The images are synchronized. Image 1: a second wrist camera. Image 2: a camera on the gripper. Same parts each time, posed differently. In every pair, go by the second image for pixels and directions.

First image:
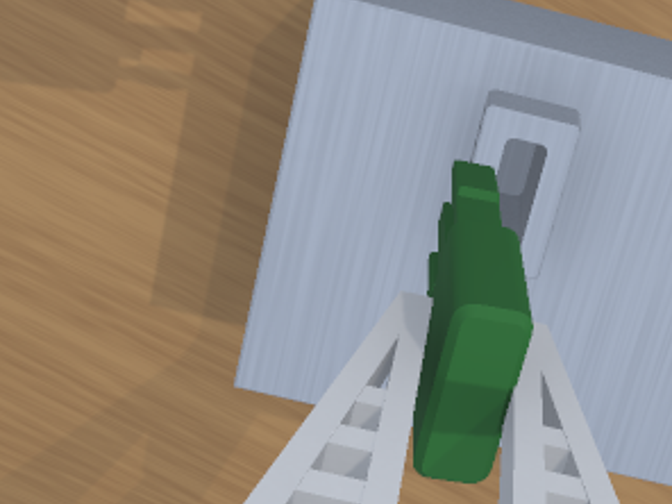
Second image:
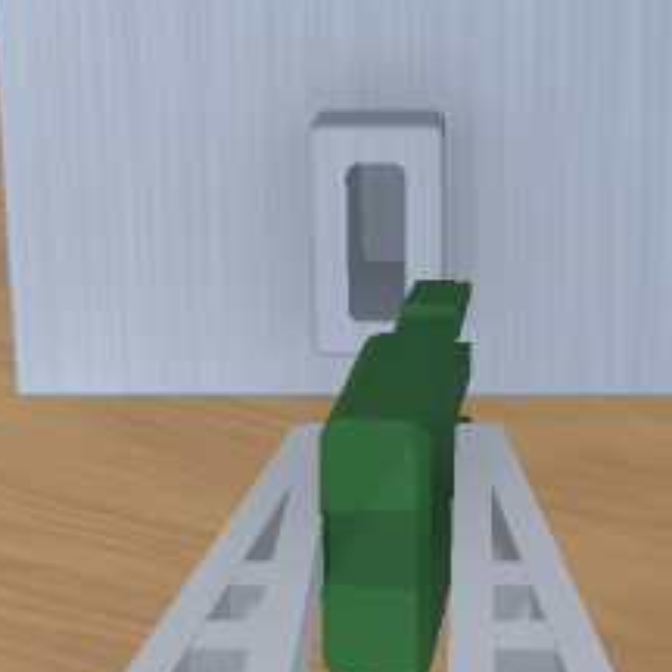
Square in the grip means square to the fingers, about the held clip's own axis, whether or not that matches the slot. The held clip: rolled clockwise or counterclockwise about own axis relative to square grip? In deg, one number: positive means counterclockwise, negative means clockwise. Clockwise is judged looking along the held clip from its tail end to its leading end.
0.0
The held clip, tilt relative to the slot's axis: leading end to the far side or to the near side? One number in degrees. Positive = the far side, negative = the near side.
0.0
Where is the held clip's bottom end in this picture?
[443, 356]

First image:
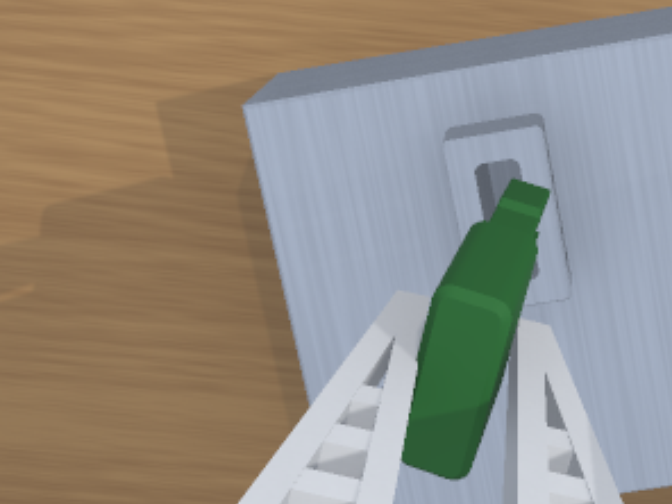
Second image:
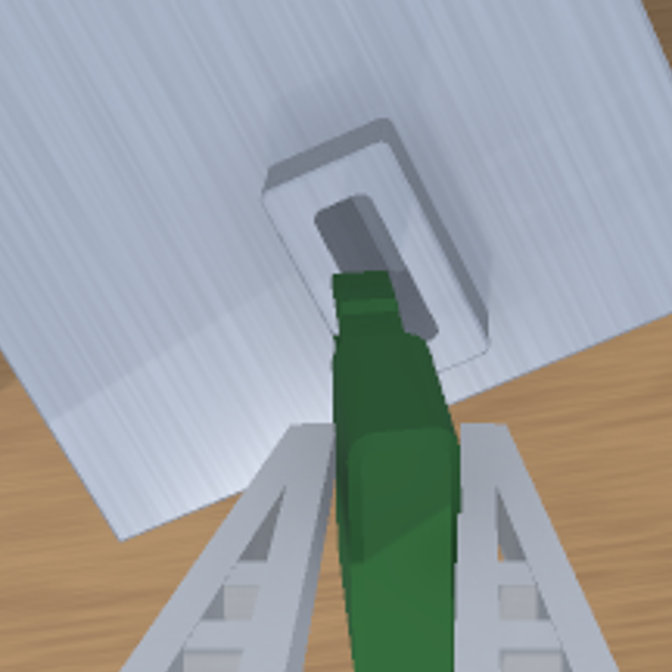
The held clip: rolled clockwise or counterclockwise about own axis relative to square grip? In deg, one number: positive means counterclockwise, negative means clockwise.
0.4
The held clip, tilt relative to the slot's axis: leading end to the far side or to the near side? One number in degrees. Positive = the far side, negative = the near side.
5.1
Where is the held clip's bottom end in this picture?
[361, 346]

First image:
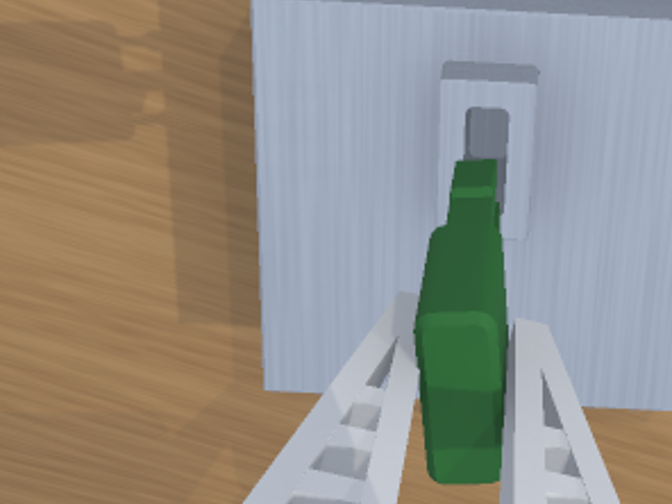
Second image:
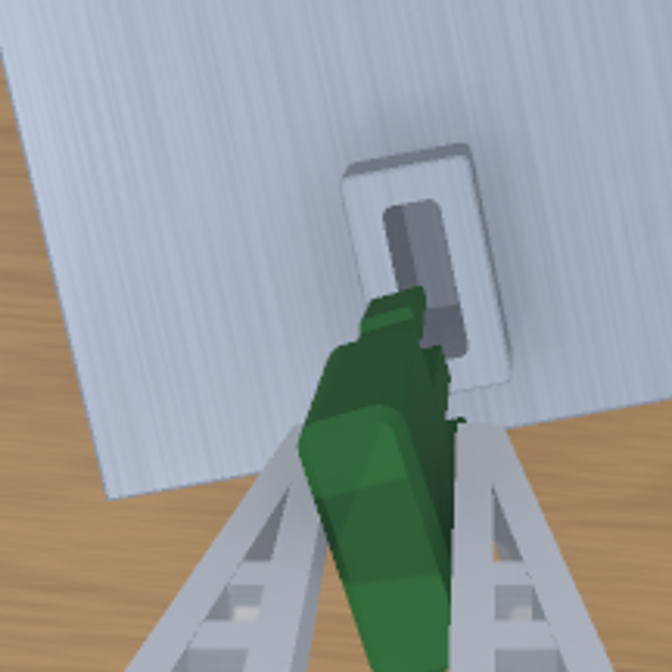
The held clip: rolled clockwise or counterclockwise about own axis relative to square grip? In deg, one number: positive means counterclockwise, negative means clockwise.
17.1
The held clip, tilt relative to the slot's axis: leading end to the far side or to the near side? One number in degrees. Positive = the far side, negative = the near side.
0.0
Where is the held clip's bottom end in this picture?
[419, 366]

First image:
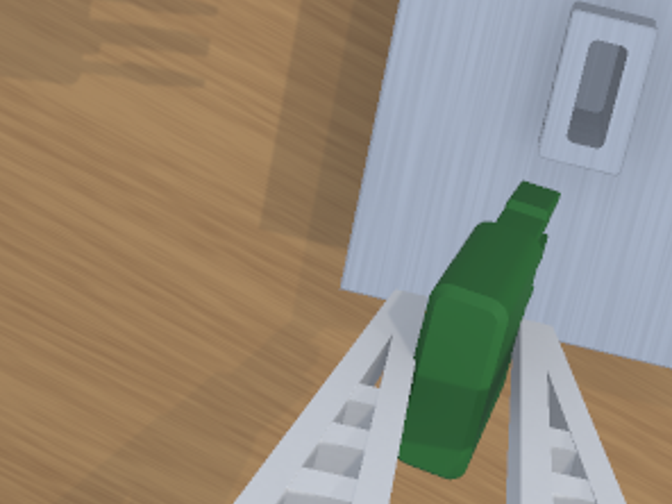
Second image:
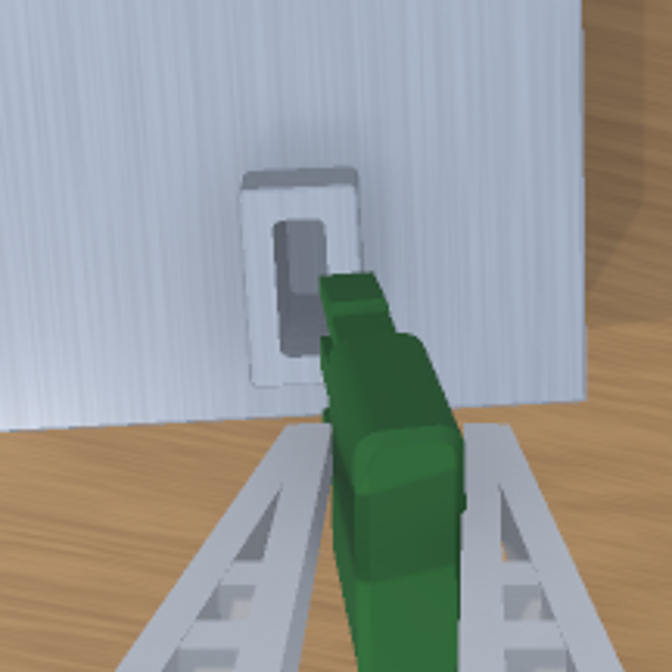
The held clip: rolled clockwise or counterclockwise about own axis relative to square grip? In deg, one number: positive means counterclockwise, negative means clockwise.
0.1
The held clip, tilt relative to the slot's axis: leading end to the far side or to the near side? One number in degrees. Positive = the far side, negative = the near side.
1.8
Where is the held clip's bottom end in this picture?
[348, 348]
